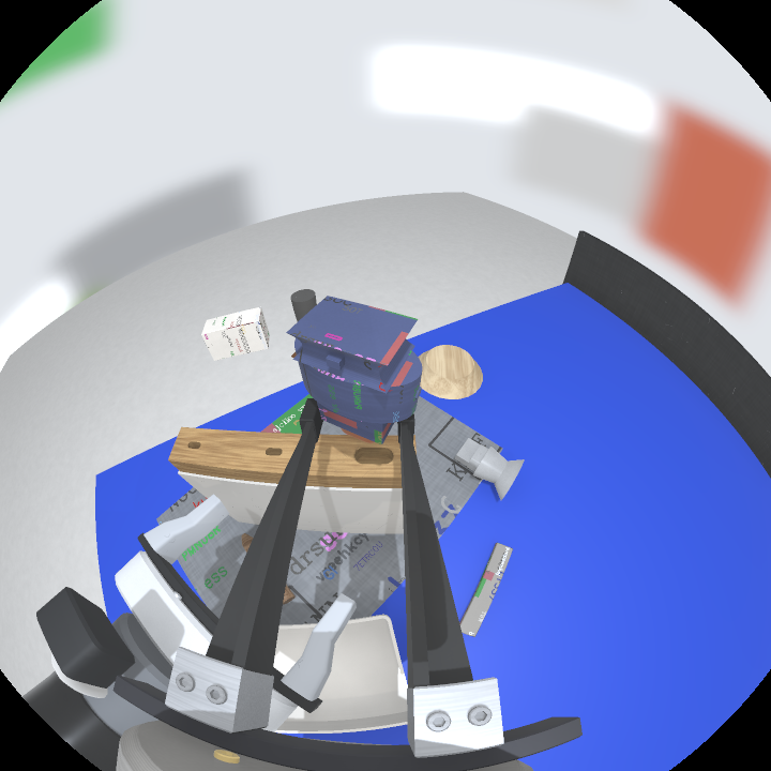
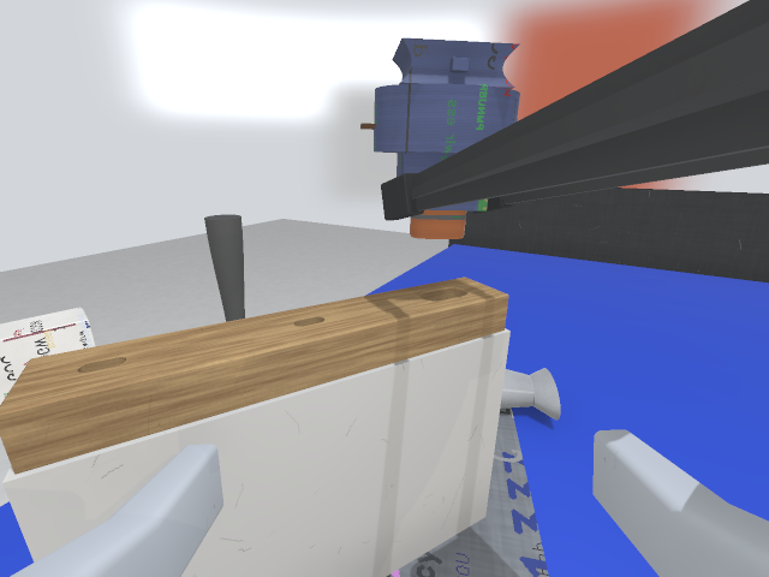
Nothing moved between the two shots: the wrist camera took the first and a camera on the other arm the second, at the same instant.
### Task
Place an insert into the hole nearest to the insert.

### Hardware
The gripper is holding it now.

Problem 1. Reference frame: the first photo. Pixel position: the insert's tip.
(360, 430)
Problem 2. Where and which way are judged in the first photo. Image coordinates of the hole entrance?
(373, 455)
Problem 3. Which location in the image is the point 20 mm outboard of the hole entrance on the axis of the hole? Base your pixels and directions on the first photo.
(372, 435)
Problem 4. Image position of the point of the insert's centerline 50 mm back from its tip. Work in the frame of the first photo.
(354, 352)
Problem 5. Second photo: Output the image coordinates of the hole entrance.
(443, 293)
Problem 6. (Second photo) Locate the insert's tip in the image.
(436, 236)
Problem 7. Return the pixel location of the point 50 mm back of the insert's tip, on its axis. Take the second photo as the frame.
(447, 92)
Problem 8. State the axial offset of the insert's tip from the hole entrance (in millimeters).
24.2 mm
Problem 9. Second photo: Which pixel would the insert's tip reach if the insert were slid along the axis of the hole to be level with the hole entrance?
(433, 295)
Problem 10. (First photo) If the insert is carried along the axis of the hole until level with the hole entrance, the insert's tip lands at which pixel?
(363, 454)
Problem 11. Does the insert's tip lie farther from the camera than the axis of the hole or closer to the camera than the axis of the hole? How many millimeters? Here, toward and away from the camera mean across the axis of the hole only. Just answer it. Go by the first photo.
farther, 0.8 mm
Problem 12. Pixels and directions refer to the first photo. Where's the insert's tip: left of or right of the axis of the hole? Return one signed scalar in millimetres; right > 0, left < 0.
-5.4
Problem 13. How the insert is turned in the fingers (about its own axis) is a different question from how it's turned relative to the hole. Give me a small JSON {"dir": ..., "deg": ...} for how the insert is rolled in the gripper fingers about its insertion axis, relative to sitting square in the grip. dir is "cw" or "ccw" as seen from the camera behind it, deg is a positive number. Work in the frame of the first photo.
{"dir": "cw", "deg": 24}
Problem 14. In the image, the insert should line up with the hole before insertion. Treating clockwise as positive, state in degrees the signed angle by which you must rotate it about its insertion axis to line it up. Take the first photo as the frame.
-24°
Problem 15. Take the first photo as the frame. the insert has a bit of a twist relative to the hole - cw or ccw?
cw
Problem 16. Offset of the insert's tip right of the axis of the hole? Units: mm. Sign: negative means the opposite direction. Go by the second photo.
-4.3
